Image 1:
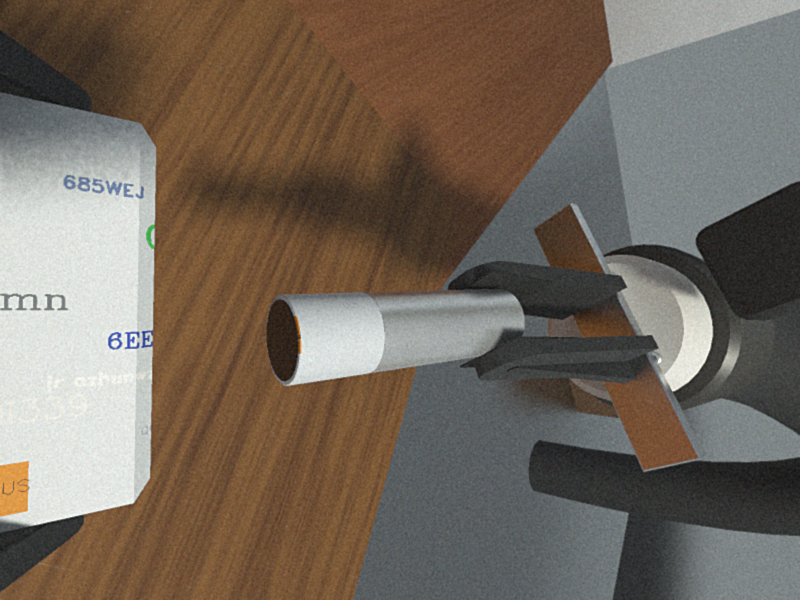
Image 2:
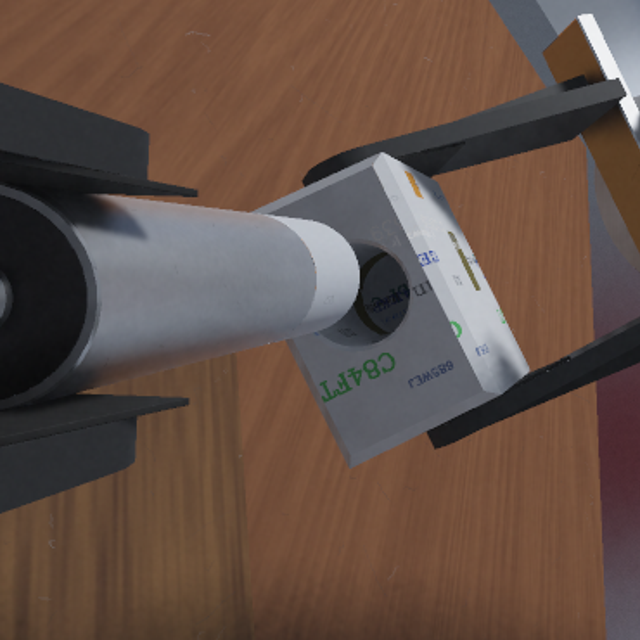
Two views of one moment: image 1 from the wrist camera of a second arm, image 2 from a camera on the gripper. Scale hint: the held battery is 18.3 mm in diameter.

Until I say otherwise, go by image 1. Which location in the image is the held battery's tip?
(280, 340)
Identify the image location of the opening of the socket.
(139, 328)
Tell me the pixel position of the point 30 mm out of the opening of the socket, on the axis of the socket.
(303, 325)
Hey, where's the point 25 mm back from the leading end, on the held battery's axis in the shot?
(383, 331)
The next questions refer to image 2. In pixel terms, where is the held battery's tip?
(301, 276)
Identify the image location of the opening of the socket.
(355, 295)
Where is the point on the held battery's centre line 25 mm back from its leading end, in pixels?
(224, 281)
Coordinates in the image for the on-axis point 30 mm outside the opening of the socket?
(285, 297)
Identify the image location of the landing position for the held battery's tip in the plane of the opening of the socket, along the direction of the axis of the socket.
(355, 278)
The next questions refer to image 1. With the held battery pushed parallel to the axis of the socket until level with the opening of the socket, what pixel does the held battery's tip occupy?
(140, 345)
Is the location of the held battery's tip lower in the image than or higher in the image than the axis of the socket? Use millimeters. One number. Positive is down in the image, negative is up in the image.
2.9
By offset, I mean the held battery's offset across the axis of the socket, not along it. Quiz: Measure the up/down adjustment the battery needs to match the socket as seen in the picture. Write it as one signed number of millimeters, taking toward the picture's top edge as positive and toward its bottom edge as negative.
+2.9 mm
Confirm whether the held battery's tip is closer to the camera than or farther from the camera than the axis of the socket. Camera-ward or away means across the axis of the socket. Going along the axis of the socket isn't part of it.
closer
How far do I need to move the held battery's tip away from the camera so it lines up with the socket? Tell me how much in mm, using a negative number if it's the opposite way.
1.3
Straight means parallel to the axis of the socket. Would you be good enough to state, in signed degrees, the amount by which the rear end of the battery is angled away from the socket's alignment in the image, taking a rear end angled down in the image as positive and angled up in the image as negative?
-3°
